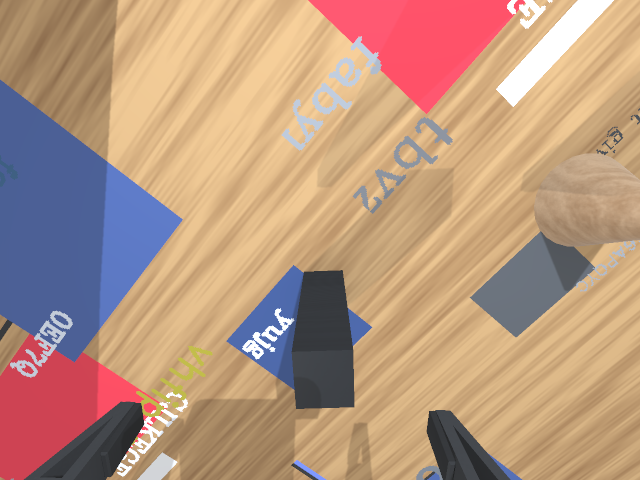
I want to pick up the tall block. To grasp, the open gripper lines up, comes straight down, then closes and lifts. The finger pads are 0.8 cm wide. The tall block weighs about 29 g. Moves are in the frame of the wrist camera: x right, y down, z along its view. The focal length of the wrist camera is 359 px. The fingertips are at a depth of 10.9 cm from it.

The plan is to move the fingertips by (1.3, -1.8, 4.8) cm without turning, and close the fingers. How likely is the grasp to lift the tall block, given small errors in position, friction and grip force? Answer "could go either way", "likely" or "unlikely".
likely

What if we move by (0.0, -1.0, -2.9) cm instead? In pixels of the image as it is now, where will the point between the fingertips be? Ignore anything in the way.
(272, 435)

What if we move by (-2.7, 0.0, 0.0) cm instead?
(195, 416)

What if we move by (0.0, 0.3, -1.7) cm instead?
(277, 460)

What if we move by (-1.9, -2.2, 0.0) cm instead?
(223, 345)

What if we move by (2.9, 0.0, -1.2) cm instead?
(386, 438)

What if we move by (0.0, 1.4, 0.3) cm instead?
(286, 458)

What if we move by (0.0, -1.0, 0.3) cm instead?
(286, 379)

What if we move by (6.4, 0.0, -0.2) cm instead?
(498, 420)
